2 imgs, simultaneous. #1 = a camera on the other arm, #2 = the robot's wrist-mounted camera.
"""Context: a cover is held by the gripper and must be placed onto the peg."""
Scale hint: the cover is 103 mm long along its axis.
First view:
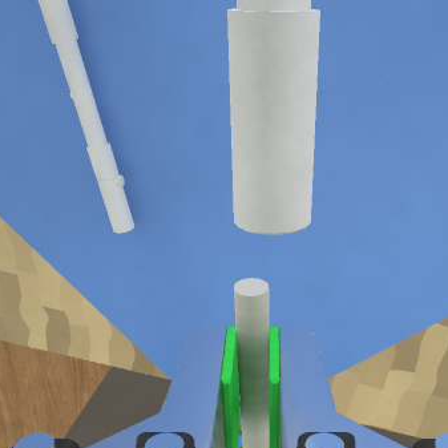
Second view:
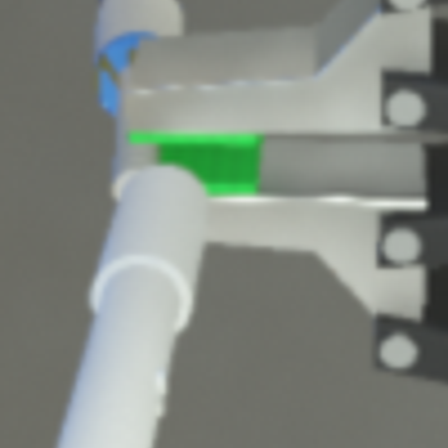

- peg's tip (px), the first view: (251, 286)
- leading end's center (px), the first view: (272, 222)
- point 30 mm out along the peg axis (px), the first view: (244, 71)
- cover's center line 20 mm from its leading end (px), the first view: (273, 54)
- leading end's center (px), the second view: (164, 206)
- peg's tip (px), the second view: (136, 190)
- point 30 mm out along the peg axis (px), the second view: (133, 303)
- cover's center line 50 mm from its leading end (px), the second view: (111, 422)
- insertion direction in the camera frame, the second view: [0.06, -0.46, 0.88]
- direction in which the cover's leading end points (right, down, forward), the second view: [0.16, -0.45, 0.88]
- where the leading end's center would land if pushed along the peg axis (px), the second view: (164, 164)
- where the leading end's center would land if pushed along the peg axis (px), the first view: (272, 298)
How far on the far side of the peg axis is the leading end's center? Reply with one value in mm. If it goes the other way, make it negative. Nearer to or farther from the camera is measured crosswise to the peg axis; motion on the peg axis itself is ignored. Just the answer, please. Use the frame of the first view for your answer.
-4
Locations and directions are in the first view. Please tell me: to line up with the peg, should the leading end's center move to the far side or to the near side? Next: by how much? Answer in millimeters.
far side, 4 mm
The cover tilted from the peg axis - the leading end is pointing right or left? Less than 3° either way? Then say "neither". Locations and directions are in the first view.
neither
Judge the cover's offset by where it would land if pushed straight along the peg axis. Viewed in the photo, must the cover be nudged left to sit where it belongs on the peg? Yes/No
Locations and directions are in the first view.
Yes
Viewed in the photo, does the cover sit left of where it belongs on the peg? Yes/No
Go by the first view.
No
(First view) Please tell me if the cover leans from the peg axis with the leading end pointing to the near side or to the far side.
near side
